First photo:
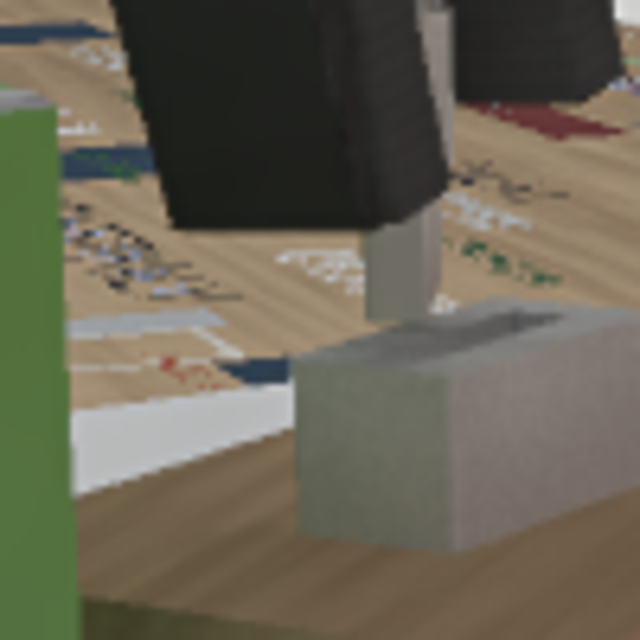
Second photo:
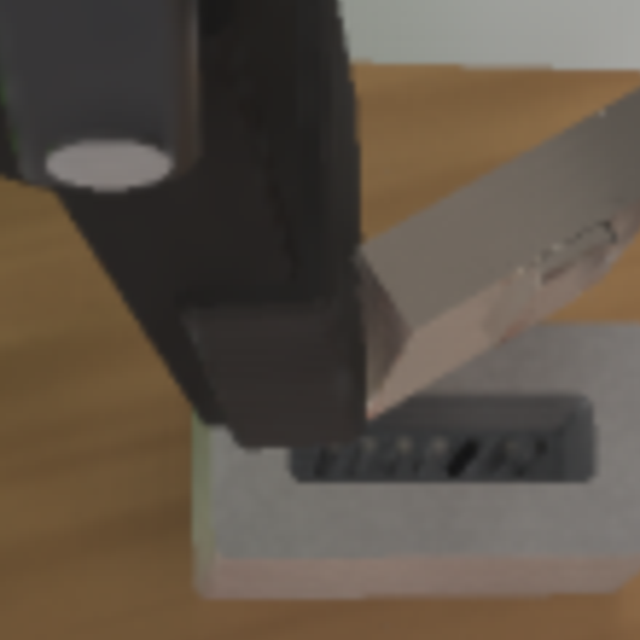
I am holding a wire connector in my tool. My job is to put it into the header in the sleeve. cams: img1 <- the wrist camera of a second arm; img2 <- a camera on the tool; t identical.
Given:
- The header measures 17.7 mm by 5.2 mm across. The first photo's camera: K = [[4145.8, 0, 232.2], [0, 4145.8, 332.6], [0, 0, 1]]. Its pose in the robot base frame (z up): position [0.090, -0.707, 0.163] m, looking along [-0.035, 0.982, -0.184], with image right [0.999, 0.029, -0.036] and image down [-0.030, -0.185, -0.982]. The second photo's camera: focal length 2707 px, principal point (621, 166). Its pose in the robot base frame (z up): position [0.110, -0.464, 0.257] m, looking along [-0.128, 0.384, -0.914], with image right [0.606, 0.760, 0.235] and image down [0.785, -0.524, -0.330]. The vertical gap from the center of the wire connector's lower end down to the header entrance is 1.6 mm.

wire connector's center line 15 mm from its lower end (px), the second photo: (514, 239)
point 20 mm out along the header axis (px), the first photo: (466, 50)
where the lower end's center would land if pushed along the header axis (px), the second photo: (457, 327)
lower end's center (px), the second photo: (462, 319)
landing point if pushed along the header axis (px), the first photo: (405, 324)
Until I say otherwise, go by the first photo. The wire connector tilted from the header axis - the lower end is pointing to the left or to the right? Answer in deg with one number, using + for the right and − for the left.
0
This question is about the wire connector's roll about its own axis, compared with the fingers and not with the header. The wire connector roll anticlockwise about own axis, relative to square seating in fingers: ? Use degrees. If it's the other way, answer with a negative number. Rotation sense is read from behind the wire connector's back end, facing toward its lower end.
31
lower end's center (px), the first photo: (404, 302)
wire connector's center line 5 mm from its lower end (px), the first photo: (402, 232)
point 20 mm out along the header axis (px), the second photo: (514, 342)
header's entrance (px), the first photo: (473, 334)
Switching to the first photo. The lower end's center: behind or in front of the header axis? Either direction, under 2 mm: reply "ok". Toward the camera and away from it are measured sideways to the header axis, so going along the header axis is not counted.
behind
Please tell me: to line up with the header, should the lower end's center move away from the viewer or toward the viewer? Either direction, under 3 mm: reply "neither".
toward
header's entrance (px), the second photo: (444, 437)
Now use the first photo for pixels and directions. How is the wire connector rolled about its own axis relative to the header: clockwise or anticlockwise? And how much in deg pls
31° anticlockwise
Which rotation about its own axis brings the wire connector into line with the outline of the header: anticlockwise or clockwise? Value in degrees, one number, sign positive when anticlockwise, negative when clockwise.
-31
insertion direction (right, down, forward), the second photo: [-0.23, 0.33, 0.91]
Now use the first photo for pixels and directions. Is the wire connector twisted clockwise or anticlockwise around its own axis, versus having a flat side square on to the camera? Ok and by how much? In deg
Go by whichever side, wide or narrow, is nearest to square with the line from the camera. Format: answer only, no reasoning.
4° clockwise
